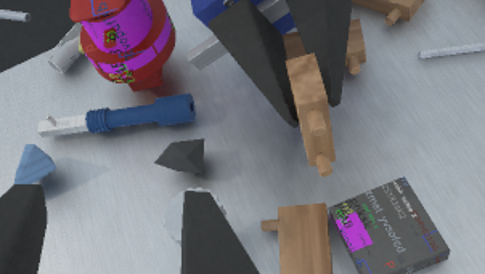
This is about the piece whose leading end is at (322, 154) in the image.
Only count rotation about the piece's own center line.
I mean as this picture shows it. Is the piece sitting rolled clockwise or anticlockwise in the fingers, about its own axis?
clockwise
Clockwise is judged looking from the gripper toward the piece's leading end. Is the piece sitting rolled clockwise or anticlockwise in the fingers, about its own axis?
anticlockwise
